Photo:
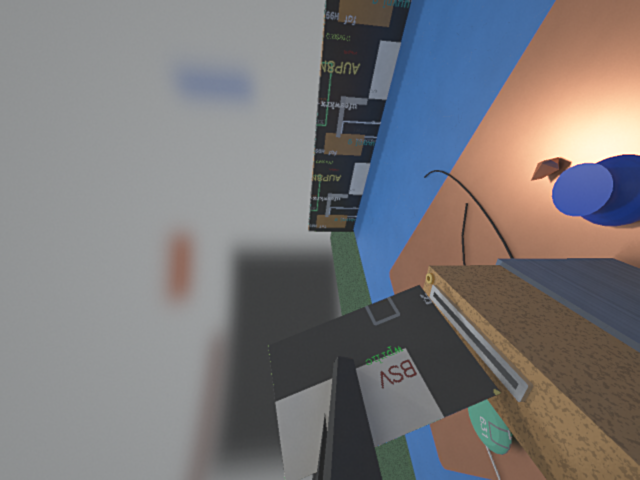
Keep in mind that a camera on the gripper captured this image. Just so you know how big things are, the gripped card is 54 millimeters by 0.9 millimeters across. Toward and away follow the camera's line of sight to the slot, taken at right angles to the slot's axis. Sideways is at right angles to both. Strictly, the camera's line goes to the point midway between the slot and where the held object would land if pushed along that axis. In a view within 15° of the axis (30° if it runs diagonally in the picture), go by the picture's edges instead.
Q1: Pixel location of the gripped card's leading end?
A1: (453, 329)
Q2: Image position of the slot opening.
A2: (465, 329)
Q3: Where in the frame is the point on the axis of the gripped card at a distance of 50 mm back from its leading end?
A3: (351, 371)
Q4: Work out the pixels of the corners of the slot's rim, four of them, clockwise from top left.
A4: (434, 291), (518, 383), (515, 390), (432, 296)
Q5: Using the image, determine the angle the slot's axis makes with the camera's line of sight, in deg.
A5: 55 deg
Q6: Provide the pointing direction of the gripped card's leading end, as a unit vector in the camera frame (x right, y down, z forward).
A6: [0.93, -0.36, 0.04]
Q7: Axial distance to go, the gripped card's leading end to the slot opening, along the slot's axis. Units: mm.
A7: 6.0 mm
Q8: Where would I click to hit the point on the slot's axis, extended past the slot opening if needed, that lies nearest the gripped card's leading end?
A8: (453, 330)
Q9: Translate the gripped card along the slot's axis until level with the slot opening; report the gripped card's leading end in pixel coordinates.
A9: (465, 329)
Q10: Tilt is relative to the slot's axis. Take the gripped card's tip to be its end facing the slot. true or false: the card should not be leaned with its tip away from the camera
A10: false
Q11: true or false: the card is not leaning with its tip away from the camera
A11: true
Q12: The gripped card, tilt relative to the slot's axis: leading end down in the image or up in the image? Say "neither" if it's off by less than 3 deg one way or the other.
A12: up
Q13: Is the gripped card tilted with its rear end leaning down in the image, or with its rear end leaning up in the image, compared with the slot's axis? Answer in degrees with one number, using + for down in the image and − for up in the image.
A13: 18
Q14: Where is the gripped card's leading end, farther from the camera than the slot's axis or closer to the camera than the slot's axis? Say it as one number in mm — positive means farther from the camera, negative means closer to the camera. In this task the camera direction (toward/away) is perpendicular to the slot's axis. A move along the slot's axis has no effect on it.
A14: 0.2
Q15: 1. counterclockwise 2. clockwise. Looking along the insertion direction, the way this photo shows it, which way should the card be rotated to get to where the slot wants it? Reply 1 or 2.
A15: 1
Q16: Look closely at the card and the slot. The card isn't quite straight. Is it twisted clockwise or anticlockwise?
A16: clockwise
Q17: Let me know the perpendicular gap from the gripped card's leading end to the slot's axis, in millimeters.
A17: 0.4 mm
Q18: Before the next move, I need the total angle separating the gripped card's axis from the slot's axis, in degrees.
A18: 22 deg
